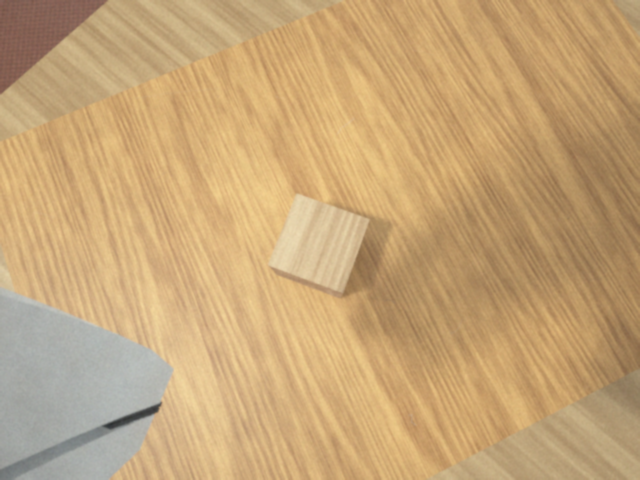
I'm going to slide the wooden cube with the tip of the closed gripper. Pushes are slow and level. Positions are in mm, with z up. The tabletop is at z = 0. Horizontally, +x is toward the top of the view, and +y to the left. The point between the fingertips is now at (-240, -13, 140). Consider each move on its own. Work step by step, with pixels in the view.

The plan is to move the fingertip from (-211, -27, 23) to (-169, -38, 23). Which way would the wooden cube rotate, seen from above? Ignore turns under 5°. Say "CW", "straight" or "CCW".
Center of mass: (319, 249)
Path: (268, 304) to (291, 229)
Looking along the push, its line passes 18 mm left of the center of mass.
Pushing on the left turns it clockwise.
Answer: CW

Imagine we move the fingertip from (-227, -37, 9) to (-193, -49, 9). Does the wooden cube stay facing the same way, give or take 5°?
Center of mass: (319, 249)
Path: (288, 335) to (312, 274)
The line of the push goes through the center of mass.
That leaves almost no lever to turn it.
Answer: Yes.

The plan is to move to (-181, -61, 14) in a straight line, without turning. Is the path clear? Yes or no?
Path of the gripper's tip: (144, 399) to (332, 252)
Height above the table: 140 mm to 14 mm
After 117 mm, a finger hits the wooden cube at (305, 264).
Answer: No

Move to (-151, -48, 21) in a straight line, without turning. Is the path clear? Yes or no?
Path of the gripper's tip: (144, 399) to (308, 199)
Height above the table: 140 mm to 21 mm
After 128 mm, a finger hits the wooden cube at (288, 213).
Answer: No

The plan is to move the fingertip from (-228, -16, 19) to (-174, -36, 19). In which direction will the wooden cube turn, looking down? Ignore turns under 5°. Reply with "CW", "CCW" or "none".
Center of mass: (319, 249)
Path: (248, 338) to (288, 239)
Looking along the push, its line passes 19 mm left of the center of mass.
Pushing on the left turns it clockwise.
Answer: CW

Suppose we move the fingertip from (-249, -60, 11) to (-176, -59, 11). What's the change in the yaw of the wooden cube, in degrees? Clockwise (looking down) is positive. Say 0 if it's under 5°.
Center of mass: (319, 249)
Path: (330, 376) to (329, 244)
Looking along the push, its line passes 6 mm right of the center of mass.
Pushing on the right turns it counterclockwise.
Answer: -34

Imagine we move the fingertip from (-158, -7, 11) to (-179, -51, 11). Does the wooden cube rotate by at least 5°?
Center of mass: (319, 249)
Path: (241, 215) to (315, 250)
The line of the push goes through the center of mass.
That leaves almost no lever to turn it.
Answer: No.
